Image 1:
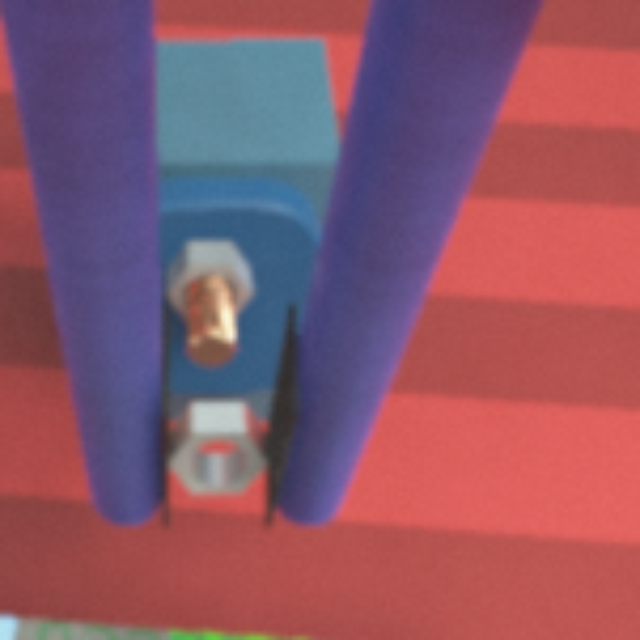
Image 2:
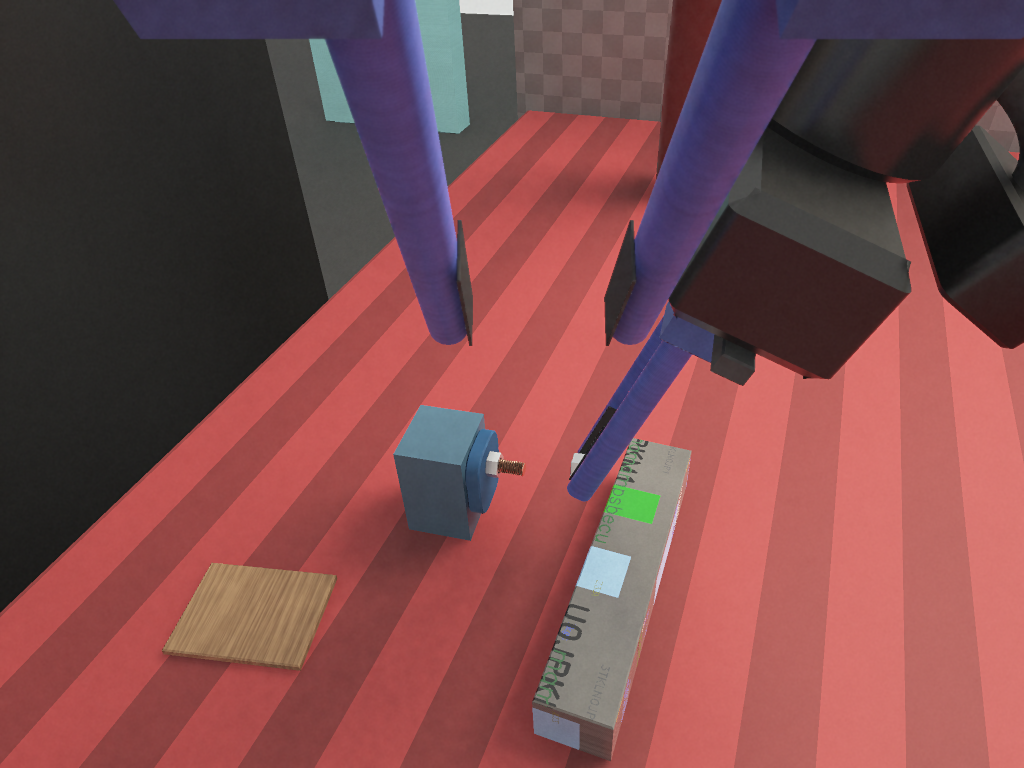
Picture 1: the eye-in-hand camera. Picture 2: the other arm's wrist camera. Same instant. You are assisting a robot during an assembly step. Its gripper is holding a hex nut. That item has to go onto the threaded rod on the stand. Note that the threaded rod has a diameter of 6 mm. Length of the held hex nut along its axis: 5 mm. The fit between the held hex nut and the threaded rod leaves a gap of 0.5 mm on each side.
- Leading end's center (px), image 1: (217, 431)
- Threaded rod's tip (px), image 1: (211, 350)
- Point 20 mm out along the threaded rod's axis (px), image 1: (216, 468)
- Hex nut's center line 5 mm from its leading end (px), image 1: (218, 463)
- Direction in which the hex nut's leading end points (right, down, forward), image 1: [0.00, -0.78, 0.63]
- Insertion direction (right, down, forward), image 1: [-0.01, -0.80, 0.60]
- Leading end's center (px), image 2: (572, 465)
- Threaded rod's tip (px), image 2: (524, 469)
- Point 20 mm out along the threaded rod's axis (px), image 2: (571, 477)
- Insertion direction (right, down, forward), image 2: [-0.96, -0.13, 0.23]
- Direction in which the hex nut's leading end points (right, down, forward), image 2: [-0.96, -0.10, 0.26]
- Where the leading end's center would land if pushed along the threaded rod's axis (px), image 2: (523, 458)
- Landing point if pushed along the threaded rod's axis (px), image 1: (212, 309)
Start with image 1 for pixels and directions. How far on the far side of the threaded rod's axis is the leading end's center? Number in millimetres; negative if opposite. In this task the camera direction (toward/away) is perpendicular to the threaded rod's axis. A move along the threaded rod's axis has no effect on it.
-7
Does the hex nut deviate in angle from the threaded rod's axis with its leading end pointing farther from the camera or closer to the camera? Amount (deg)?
Farther, 2.3°
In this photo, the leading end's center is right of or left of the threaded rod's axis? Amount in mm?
0 mm
